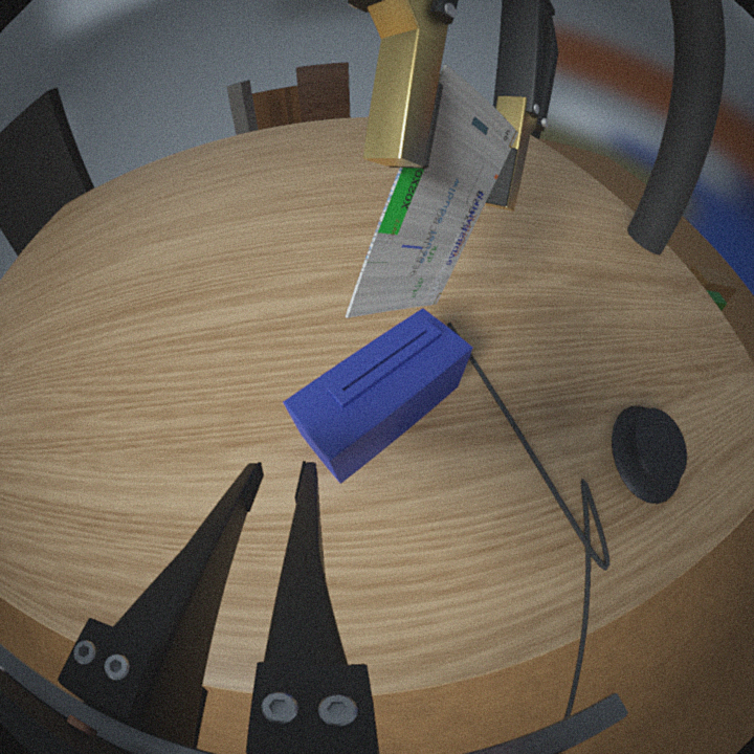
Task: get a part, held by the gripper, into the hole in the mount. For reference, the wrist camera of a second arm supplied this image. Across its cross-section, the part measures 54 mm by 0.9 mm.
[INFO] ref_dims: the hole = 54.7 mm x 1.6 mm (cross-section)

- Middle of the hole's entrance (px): (388, 357)
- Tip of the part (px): (397, 309)
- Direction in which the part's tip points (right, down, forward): [-0.34, 0.73, 0.59]

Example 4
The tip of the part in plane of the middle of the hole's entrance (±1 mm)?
No
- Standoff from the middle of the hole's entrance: 32.8 mm
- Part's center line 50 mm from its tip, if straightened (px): (404, 192)
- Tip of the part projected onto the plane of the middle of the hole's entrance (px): (395, 358)

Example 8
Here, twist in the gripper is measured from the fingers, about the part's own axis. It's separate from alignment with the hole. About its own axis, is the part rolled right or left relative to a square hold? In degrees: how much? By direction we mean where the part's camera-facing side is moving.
0 degrees

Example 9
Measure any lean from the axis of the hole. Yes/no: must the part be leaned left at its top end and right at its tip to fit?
yes

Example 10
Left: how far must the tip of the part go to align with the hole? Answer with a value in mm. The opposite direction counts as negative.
3.1

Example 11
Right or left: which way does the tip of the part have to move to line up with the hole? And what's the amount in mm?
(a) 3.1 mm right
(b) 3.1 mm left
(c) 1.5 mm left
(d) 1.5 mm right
b

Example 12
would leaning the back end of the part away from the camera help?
no

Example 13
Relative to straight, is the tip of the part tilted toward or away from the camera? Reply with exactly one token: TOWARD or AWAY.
TOWARD
